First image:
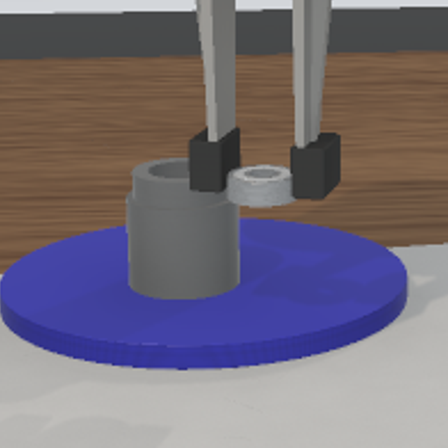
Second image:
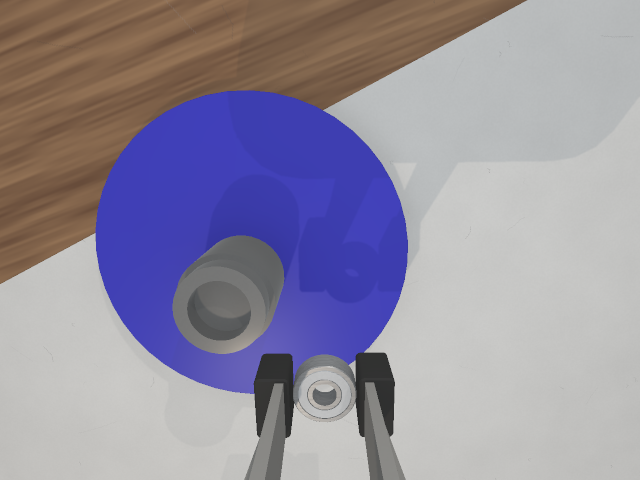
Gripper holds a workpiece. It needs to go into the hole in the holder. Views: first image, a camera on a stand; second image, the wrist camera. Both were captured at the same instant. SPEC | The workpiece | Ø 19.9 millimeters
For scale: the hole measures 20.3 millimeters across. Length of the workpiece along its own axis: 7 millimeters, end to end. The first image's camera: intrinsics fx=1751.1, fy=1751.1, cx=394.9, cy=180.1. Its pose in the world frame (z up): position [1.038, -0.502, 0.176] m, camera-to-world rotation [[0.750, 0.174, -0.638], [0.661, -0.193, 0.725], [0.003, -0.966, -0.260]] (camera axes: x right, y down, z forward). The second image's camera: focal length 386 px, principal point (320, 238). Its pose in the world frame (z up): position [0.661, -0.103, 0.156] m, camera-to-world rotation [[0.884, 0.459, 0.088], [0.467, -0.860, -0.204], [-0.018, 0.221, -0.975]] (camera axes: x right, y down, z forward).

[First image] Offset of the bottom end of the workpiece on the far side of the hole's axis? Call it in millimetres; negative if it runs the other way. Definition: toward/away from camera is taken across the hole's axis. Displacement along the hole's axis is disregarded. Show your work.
The first image: leading end at (263, 197), hole at (181, 169)
The second image: leading end at (324, 382), hole at (219, 311)
Let g be the gap along the axis, d the offset away from the first image's camera, and s the offset to the right in the first image
s ≈ 23.4 mm
In the first image it looks -8.4 mm out along the axis: 0.97 g + 0.25 d - 0.01 s = -8.4
In the second image it looks 41.3 mm across the axis (right is positive): -0.81 d + 0.59 s = 41.3
Solving: g = 0.3 mm, d = -33.9 mm
So: -33.9
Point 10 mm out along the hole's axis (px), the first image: (180, 137)
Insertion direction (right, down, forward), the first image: [0.00, 0.97, 0.26]
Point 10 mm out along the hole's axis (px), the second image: (209, 325)
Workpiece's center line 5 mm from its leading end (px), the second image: (324, 391)
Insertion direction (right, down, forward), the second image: [0.02, -0.22, 0.98]
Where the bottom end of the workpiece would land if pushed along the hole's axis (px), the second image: (324, 381)
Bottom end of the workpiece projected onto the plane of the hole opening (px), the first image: (263, 198)
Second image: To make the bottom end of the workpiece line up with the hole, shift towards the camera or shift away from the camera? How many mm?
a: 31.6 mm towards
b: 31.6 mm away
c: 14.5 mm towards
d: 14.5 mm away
c
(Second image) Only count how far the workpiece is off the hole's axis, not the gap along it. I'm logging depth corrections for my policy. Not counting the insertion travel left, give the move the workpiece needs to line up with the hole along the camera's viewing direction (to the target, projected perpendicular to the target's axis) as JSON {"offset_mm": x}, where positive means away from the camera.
{"offset_mm": -14.5}
